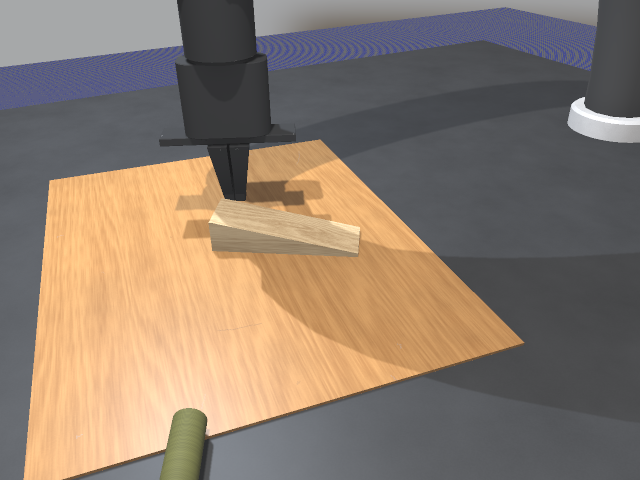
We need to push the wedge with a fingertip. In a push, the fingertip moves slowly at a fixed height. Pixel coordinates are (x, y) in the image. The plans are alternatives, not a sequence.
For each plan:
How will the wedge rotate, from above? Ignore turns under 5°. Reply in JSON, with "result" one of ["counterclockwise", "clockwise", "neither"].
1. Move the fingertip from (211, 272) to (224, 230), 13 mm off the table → {"result": "clockwise"}
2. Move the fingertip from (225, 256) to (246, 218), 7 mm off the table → {"result": "clockwise"}
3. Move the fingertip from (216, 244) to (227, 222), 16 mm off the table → {"result": "clockwise"}
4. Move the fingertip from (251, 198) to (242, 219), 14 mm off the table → {"result": "counterclockwise"}
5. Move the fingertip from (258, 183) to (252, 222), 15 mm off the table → {"result": "counterclockwise"}
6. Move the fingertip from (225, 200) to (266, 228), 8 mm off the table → {"result": "counterclockwise"}
